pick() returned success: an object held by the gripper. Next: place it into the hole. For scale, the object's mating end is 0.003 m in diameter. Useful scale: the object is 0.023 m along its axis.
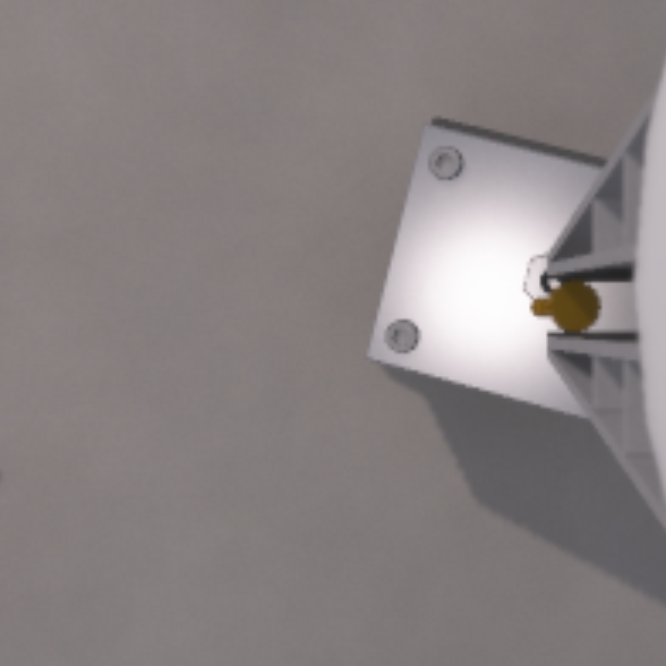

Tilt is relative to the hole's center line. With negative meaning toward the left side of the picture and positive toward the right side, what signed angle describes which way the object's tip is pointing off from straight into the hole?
-18°

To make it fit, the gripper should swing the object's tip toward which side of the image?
Right

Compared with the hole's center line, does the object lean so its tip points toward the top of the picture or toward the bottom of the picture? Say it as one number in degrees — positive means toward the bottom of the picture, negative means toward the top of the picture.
+3

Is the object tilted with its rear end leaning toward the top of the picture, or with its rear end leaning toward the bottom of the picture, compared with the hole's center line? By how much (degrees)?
Up, 3 degrees

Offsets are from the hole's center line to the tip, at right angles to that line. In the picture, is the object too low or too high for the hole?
It's too low in the picture.

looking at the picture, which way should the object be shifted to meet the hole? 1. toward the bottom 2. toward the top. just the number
2

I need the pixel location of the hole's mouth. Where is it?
[553, 281]

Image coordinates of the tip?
[539, 307]

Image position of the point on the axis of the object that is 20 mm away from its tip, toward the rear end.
[570, 306]

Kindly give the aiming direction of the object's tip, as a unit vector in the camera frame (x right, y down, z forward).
[-0.16, 0.00, 0.99]

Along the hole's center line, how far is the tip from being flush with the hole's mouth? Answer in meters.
Unclear when looking along the axis: probably 0.0050 to 0.0270 m. A side view would help.

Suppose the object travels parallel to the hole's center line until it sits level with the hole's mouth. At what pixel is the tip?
[546, 304]
